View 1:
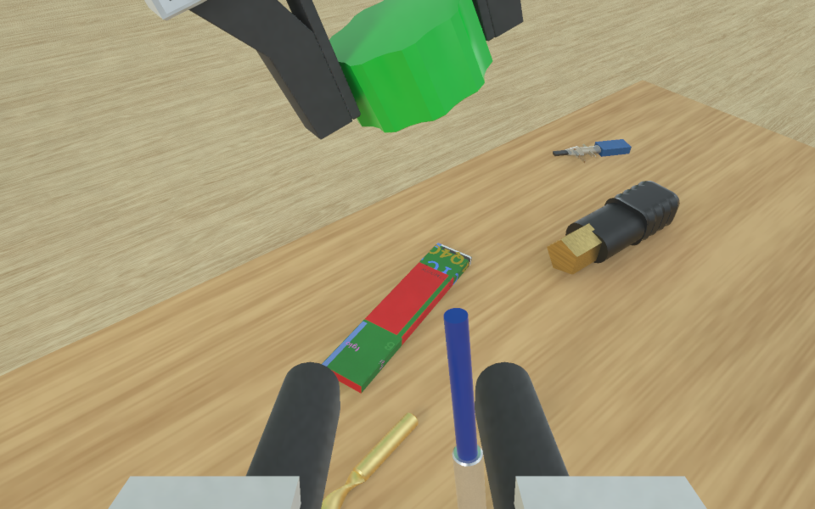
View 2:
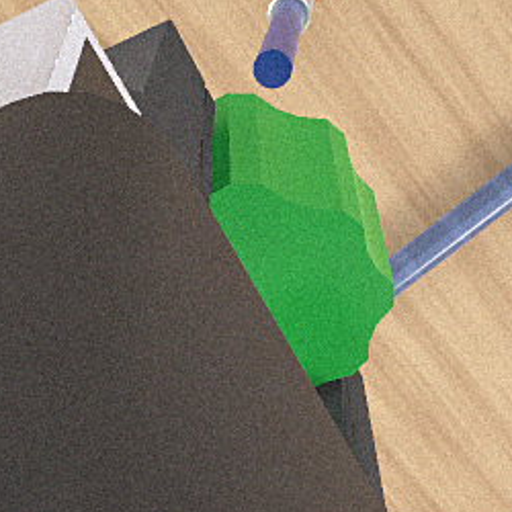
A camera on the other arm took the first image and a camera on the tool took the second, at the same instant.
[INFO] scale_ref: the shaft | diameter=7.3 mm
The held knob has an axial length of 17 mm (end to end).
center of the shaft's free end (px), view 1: (455, 315)
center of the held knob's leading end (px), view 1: (423, 88)
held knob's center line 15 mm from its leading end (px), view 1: (397, 29)
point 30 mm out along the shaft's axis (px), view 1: (448, 228)
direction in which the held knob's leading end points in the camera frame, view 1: [0.39, 0.68, 0.62]
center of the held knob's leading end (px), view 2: (232, 214)
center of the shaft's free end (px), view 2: (272, 69)
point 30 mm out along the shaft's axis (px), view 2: (259, 109)
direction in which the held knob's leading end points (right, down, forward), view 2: [0.01, -0.67, 0.74]
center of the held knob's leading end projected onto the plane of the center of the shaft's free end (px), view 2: (270, 85)
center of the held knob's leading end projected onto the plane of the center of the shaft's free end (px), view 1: (445, 316)
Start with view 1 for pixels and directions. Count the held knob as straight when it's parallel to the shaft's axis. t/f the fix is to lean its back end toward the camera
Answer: false
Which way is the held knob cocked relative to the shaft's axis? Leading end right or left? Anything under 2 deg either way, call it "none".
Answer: right
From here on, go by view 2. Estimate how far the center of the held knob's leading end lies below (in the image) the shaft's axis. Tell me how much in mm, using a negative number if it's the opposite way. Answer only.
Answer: 3
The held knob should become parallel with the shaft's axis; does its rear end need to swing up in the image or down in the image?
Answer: up
